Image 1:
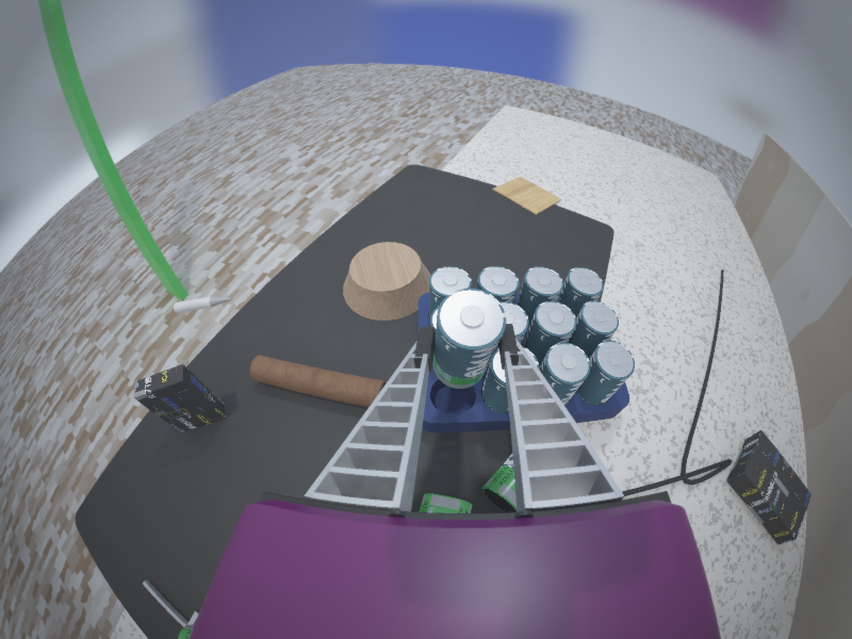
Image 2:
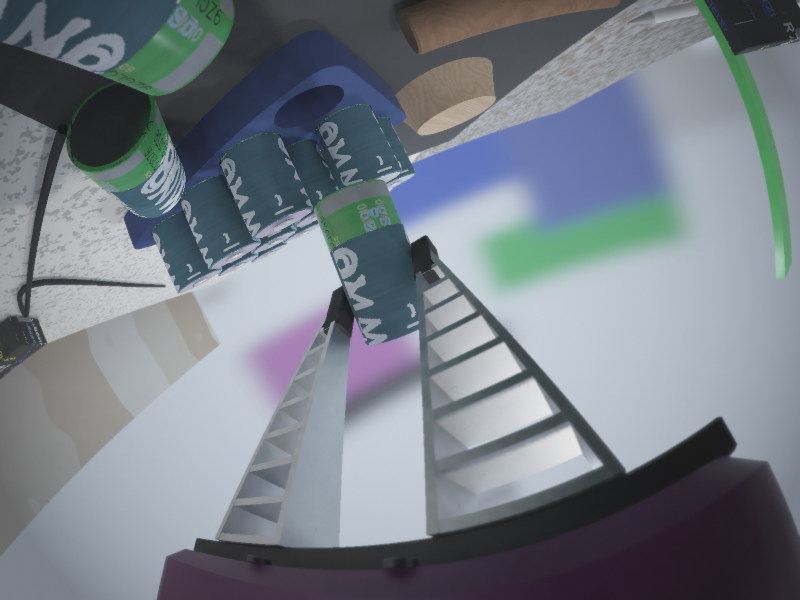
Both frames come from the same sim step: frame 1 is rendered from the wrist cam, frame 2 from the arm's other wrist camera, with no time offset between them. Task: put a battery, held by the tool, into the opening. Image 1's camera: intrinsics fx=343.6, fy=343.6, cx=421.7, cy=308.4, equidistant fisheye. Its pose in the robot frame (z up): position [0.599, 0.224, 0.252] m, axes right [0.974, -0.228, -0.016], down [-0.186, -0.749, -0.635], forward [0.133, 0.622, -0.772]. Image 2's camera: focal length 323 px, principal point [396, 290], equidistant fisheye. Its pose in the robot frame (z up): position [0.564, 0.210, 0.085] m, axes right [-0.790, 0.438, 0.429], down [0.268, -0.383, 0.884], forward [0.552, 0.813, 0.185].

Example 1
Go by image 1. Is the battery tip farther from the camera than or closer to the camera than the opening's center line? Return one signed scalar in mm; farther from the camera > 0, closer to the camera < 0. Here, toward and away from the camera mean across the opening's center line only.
-0.3

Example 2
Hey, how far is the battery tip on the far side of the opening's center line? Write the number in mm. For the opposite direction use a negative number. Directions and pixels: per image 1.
-0.3

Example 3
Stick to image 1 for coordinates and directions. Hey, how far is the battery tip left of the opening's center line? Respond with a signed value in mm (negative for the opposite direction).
-1.1

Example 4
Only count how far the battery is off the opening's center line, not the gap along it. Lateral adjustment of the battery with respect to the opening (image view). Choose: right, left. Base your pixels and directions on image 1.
Left

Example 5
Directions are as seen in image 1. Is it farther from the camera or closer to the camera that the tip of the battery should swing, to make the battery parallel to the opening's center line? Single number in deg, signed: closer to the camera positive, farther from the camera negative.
+9

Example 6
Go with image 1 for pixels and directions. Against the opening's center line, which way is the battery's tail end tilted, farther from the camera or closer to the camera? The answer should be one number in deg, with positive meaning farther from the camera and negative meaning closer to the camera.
-9

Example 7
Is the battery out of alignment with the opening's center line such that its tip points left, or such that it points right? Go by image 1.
left

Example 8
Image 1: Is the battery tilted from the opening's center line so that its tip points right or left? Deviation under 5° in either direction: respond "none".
none
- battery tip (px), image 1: [459, 363]
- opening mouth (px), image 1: [453, 394]
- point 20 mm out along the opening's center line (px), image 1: [455, 382]
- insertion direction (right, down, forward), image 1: [0.02, 0.64, 0.77]
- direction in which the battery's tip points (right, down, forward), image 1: [0.00, 0.50, 0.87]
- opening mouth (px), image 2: [309, 107]
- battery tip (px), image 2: [349, 196]
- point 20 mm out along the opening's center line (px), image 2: [326, 143]
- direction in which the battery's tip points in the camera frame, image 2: [-0.37, -0.93, -0.04]
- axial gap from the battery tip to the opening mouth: 46.5 mm
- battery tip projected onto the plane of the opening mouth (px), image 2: [307, 108]
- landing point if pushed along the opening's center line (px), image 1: [454, 395]

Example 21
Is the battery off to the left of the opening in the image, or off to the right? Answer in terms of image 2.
It's off to the left.
